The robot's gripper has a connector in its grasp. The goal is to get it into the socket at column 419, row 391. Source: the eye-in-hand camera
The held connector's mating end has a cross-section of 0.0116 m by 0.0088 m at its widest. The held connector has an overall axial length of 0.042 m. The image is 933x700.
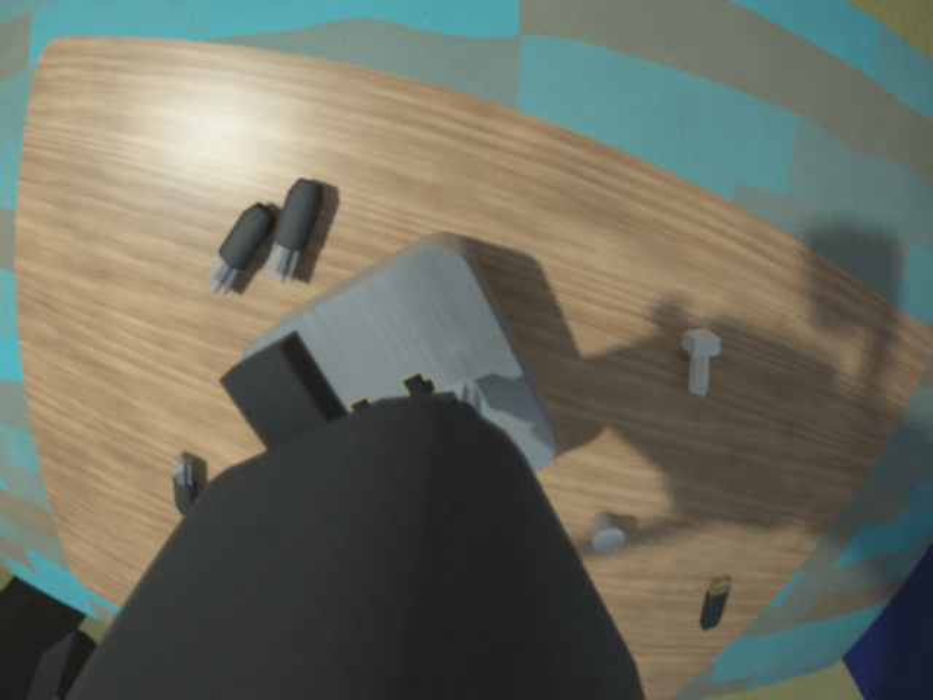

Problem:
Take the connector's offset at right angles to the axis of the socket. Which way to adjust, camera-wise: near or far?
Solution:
Far.
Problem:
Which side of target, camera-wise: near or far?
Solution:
Near.
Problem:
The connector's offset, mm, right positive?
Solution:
14.4 mm
